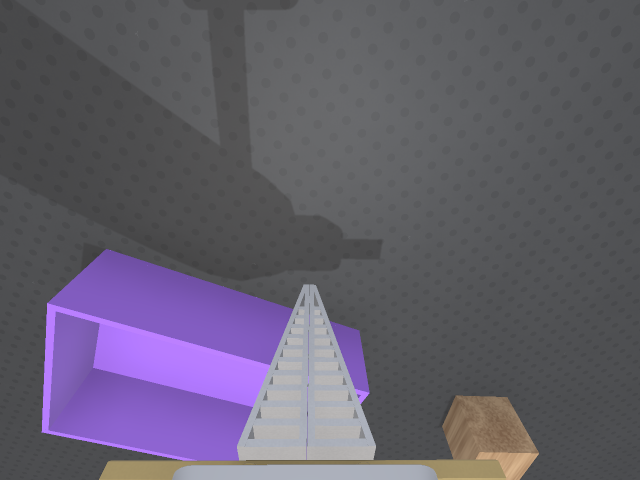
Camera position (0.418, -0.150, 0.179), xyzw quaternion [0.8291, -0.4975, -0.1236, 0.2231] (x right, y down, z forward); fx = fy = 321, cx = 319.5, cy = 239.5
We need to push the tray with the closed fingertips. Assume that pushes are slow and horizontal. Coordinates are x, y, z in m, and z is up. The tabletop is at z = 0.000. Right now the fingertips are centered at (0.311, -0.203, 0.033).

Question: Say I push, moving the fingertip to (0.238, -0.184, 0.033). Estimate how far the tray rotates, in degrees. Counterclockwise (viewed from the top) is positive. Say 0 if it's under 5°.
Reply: 0

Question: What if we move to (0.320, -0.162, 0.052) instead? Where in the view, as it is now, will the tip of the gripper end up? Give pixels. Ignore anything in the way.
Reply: (241, 276)

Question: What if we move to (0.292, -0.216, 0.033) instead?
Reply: (315, 323)
